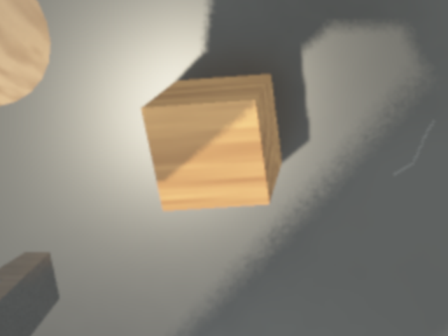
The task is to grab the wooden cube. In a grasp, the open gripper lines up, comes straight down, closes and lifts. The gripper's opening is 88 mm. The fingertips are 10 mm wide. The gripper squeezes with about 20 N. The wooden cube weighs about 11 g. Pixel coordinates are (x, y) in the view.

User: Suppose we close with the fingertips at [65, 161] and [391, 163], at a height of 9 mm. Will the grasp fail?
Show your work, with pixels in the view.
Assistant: Way in: clear.
The fingers overlap it by 17 mm from their tips.
Width at the pads: 26 mm
Once gripped, the pads press on it head-on.
Weight: about 11 g
Center of mass: [219, 139], 9 mm horizontally from the middle of where it's gripped
The pads can hold that.
Answer: No
